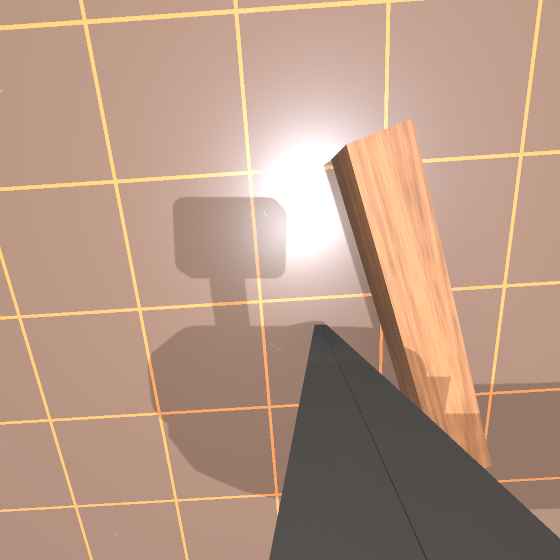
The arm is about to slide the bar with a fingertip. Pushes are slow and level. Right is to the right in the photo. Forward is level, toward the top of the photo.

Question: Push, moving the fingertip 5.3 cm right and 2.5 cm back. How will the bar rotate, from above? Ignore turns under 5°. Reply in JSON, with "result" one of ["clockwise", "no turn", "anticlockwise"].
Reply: {"result": "anticlockwise"}
